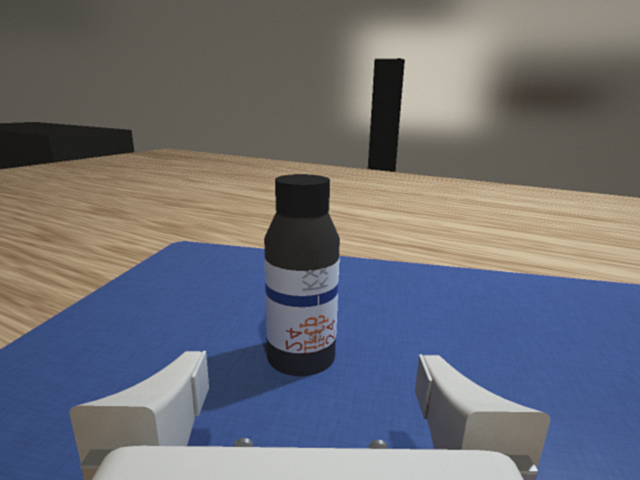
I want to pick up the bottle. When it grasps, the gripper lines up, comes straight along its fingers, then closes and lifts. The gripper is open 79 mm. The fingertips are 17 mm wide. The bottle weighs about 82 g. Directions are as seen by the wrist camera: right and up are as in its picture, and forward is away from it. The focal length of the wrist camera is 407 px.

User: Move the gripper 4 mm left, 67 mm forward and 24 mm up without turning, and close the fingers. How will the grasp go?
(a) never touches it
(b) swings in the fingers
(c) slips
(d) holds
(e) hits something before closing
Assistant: d

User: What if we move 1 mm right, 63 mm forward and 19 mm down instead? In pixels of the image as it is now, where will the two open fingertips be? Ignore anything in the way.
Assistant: [241, 367] and [390, 369]

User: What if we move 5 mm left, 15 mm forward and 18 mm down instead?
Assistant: [206, 400] and [396, 403]

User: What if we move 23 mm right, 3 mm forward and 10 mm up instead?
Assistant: [268, 340] and [473, 343]

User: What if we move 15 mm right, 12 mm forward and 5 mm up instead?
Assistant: [251, 347] and [445, 350]
